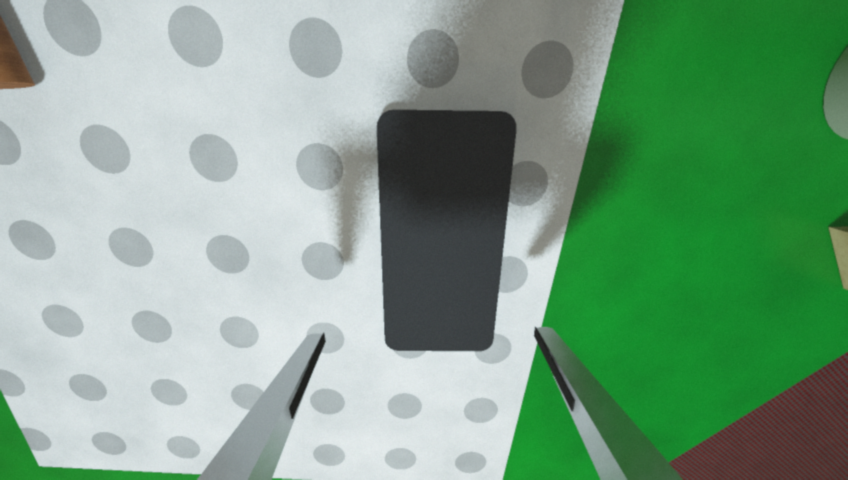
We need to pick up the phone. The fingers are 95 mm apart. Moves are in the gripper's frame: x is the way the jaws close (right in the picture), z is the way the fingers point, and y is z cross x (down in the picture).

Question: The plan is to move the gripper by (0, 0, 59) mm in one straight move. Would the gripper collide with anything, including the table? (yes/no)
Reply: yes
